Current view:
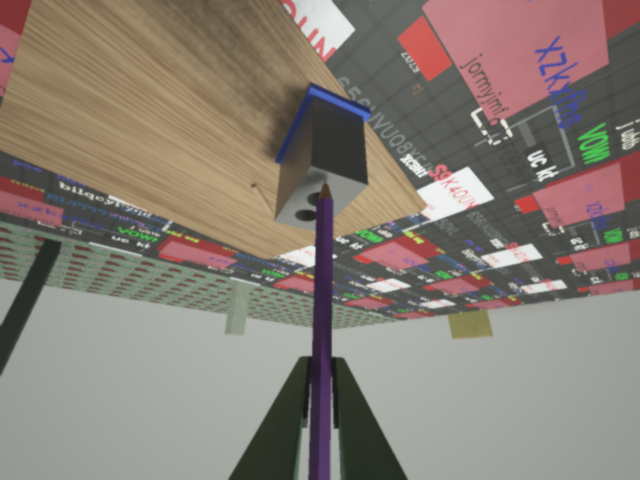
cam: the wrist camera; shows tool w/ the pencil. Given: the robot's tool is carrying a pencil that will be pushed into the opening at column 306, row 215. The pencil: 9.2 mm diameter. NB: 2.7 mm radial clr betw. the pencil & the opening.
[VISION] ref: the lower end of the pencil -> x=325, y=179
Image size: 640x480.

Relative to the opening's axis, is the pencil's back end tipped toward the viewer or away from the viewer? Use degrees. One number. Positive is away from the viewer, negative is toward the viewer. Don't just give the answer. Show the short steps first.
If it were straight, the pencil would be seen about 51° from end-on
It's seen about 63° from end-on
Its back end leans 63 - 51 = 12° away from the viewer, so its leading end points toward the viewer
=> 12
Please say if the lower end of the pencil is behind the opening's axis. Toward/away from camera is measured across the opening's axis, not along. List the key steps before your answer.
Leading end at x=325, y=179, opening at x=306, y=215
Gap along the axis ≈ 2.8 mm
Pushed straight in, it lands at x=325, y=174
Its miss has a component of 40.9 px toward the viewer
Scale that way ≈ 1.04 px/mm
Offset = 40.9 / 1.04 = 39.3 mm
=> no
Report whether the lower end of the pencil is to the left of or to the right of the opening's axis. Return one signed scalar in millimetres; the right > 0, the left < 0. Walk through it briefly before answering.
Leading end at x=325, y=179, opening at x=306, y=215
Gap along the axis ≈ 2.8 mm
Pushed straight in, it lands at x=325, y=174
Its miss has a component of 17.7 px to the right
Scale that way ≈ 1.79 px/mm
Offset = 17.7 / 1.79 = 9.9 mm
=> 9.9
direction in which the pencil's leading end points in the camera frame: [0.02, -0.97, 0.25]
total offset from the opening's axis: 40.6 mm
